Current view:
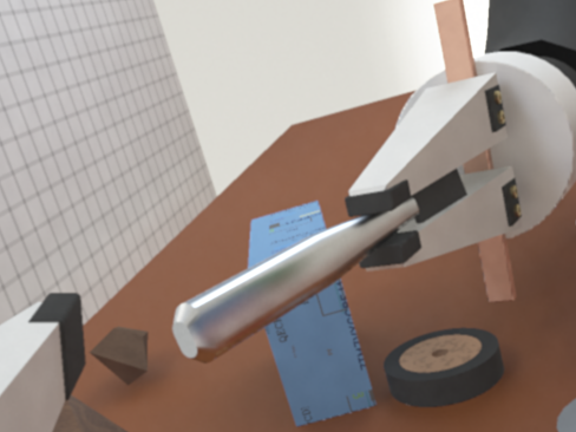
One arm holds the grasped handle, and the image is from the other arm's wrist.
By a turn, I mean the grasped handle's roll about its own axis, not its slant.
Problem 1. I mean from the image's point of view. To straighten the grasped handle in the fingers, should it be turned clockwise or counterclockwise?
clockwise
